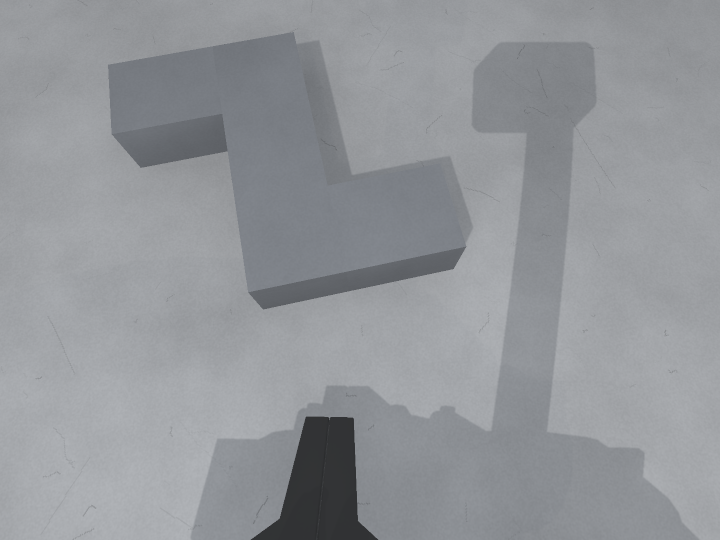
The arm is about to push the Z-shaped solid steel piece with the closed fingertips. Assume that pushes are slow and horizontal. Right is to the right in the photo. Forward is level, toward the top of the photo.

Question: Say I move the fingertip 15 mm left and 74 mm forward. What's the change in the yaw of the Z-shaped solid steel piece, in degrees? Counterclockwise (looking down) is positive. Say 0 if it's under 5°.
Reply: 0
